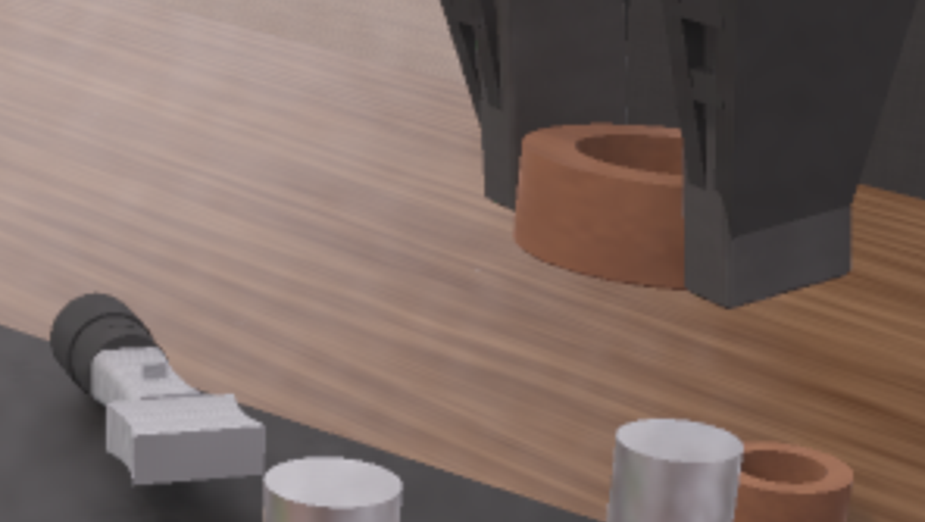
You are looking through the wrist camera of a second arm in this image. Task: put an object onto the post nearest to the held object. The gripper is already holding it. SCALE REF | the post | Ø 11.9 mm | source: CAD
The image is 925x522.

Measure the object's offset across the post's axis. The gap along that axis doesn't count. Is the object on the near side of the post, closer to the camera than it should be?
No
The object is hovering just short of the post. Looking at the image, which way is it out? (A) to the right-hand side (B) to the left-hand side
B
